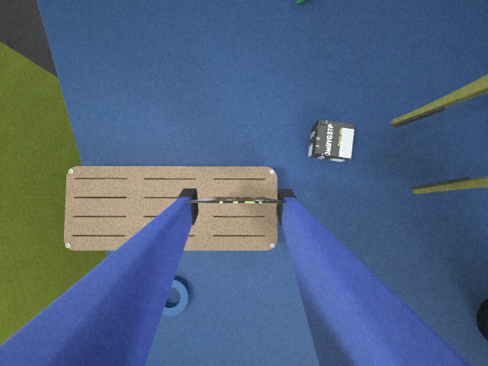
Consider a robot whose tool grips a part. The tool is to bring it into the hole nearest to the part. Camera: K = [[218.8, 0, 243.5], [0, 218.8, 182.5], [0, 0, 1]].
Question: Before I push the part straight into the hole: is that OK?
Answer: Yes. It's lined up and straight, so push it straight in.
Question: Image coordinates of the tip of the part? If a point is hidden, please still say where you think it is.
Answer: x=238, y=198
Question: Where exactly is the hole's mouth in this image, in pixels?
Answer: x=239, y=197
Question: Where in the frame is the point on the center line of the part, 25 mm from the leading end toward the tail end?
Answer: x=238, y=199
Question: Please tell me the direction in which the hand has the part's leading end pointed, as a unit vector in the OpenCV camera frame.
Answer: [-0.01, 0.05, 1.00]
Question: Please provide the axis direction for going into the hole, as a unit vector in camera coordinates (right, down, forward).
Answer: [-0.01, 0.05, 1.00]
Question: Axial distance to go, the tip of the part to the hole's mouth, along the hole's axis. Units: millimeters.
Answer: Can't tell exactly when looking along the axis: probably 25 to 49 mm. A side view would help.
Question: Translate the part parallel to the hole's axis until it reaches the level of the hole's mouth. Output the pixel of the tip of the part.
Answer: x=239, y=197
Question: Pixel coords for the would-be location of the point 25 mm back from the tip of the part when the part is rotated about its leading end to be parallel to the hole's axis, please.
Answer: x=238, y=199
